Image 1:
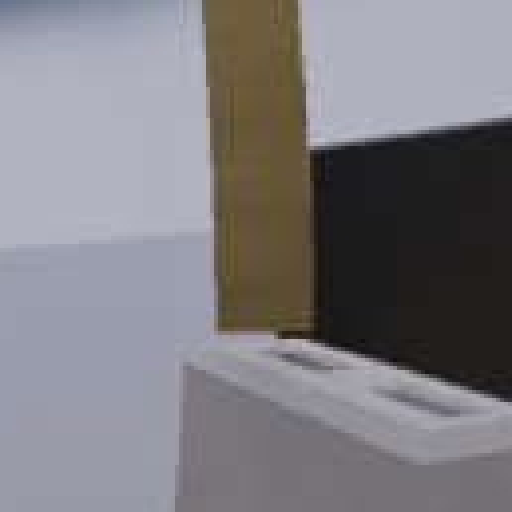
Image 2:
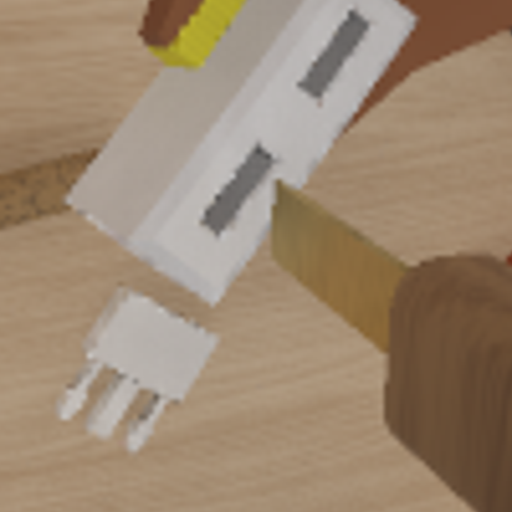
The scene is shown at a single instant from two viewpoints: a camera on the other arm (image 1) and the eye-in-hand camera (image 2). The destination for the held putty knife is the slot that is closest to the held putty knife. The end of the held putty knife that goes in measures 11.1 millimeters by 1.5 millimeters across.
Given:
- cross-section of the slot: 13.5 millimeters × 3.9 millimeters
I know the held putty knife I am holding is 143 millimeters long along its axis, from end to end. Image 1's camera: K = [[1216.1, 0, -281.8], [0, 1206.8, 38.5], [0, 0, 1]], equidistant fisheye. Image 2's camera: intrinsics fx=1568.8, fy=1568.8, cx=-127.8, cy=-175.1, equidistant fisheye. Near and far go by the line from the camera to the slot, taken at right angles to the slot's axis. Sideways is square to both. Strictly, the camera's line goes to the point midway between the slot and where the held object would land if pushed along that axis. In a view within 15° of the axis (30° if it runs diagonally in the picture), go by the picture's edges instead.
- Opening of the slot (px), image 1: [305, 359]
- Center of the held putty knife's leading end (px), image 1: [264, 331]
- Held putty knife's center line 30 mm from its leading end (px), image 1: [253, 55]
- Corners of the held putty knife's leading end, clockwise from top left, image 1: [217, 332], [219, 332], [312, 330], [310, 331]
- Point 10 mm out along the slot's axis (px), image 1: [309, 268]
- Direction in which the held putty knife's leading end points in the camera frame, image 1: [0.00, 0.98, -0.18]
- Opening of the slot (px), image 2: [239, 191]
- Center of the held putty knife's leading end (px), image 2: [274, 217]
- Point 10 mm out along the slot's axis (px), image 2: [268, 203]
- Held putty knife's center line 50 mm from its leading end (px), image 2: [426, 333]
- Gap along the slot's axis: 3.4 mm
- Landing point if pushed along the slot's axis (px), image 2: [265, 213]
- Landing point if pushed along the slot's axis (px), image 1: [262, 362]
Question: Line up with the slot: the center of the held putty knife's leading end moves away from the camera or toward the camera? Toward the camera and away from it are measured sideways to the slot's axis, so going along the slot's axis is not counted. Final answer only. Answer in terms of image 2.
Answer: Toward
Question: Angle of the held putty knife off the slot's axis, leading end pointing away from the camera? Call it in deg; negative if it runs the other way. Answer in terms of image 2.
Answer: 1
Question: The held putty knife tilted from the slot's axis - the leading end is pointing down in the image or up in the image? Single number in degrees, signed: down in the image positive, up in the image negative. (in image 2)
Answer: -6
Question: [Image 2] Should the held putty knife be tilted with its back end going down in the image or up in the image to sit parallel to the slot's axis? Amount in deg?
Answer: Up, 6°
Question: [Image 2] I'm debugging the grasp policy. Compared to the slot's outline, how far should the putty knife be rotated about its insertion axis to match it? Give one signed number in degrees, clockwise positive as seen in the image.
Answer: 40°
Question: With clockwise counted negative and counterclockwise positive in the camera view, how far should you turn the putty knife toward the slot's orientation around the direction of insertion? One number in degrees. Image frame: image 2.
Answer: -40°
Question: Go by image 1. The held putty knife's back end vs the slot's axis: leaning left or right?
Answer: Left
